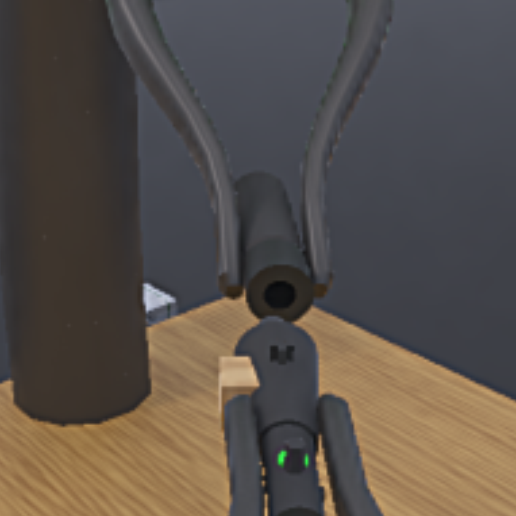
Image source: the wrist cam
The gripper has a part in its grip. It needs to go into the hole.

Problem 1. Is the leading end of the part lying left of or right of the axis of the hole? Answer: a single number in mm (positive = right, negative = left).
-2
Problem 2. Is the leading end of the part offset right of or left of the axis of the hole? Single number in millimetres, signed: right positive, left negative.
-2
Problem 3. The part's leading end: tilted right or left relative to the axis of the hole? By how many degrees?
2° right
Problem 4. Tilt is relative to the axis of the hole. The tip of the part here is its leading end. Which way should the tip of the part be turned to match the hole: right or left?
Left
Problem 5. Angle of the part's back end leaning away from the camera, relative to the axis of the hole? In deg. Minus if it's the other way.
0
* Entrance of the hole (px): [280, 295]
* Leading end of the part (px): [271, 329]
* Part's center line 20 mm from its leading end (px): [281, 401]
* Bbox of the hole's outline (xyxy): [263, 280, 296, 309]
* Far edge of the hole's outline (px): [283, 309]
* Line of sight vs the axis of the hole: 30°
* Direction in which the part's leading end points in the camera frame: [0.04, -0.35, 0.94]
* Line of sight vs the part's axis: 31°
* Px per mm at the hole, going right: 6.0
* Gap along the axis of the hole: 11 mm
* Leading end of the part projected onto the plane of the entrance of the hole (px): [265, 296]
